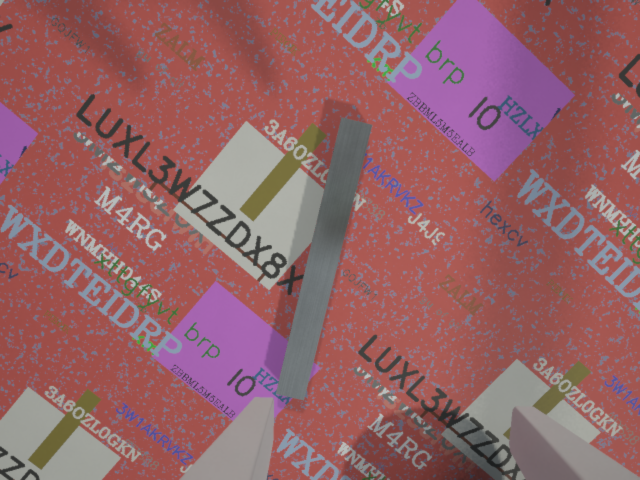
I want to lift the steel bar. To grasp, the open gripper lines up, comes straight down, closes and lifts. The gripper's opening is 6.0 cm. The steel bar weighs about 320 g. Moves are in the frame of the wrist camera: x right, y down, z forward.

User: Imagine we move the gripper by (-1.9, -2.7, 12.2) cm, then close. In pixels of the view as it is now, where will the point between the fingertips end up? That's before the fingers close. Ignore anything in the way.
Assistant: (317, 277)

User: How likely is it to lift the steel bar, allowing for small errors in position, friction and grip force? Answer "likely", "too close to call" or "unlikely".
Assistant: unlikely

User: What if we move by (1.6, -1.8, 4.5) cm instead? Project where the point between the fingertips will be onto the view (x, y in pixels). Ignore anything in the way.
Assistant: (418, 321)
